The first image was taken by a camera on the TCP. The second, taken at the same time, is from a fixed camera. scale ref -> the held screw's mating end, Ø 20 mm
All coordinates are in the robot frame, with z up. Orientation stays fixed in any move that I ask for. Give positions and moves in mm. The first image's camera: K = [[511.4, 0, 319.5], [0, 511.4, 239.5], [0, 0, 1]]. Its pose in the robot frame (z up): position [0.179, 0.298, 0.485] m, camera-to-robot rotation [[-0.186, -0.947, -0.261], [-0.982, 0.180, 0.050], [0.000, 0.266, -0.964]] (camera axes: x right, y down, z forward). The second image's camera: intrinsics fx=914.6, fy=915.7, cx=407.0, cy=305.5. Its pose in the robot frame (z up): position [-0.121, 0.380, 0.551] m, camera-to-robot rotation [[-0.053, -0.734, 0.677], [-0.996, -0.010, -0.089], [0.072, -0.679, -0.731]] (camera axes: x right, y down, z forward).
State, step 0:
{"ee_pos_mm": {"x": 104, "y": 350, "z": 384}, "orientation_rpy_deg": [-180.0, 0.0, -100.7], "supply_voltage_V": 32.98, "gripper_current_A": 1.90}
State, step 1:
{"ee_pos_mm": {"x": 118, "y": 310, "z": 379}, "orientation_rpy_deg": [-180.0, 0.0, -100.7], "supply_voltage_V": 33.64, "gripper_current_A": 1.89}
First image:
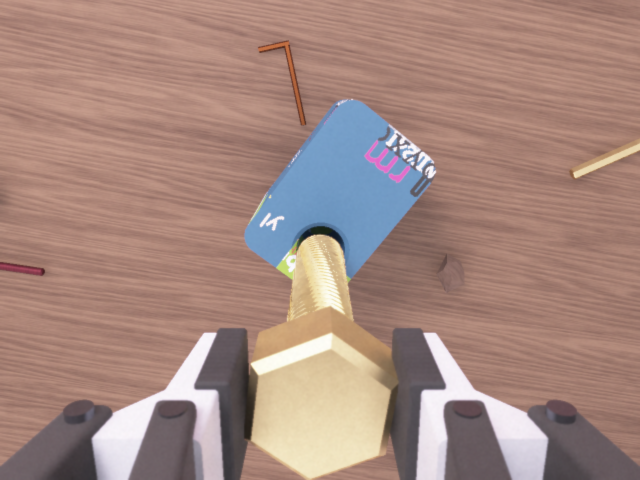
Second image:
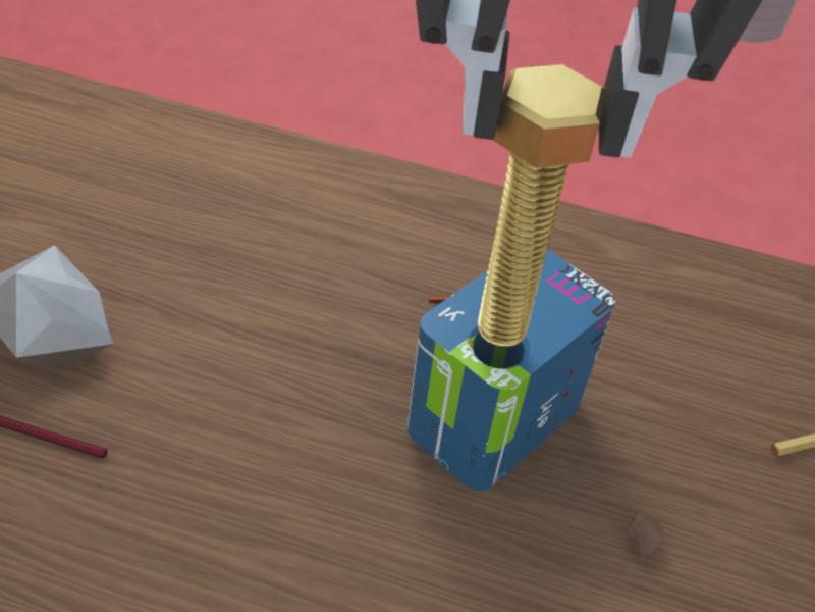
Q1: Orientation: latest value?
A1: [-180.0, 0.0, -100.7]

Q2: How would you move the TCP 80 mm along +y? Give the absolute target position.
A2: {"x": 118, "y": 390, "z": 379}

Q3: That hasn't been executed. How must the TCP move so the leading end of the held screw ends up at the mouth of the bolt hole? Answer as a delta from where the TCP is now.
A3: {"x": 0, "y": 0, "z": -9}

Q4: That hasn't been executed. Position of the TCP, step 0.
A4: {"x": 104, "y": 350, "z": 384}
